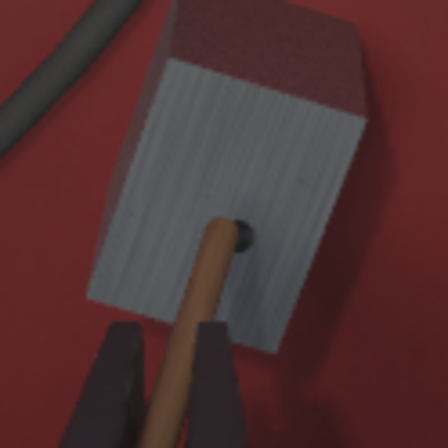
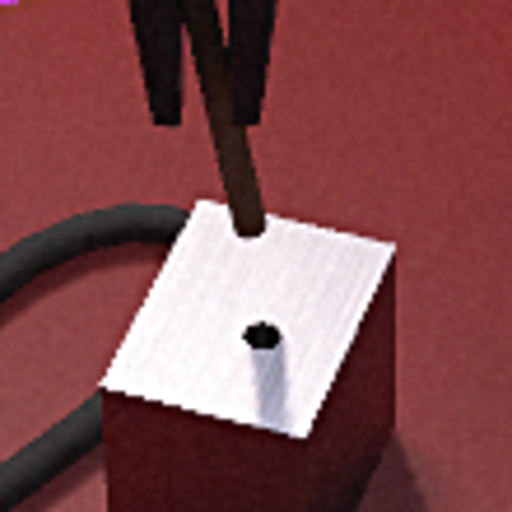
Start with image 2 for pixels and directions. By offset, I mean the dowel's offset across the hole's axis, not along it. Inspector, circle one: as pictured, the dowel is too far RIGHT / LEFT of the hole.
Left
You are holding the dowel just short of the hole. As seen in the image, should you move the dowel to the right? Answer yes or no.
Yes
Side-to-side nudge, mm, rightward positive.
1.2 mm
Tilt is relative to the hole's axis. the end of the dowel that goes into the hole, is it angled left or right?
right
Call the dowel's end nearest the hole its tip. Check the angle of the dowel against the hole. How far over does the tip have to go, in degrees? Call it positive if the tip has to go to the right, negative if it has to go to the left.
-8°
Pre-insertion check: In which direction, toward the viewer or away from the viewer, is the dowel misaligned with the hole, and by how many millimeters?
Away from the viewer, 7.2 mm
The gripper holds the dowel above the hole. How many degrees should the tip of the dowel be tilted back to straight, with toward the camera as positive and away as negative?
+5°
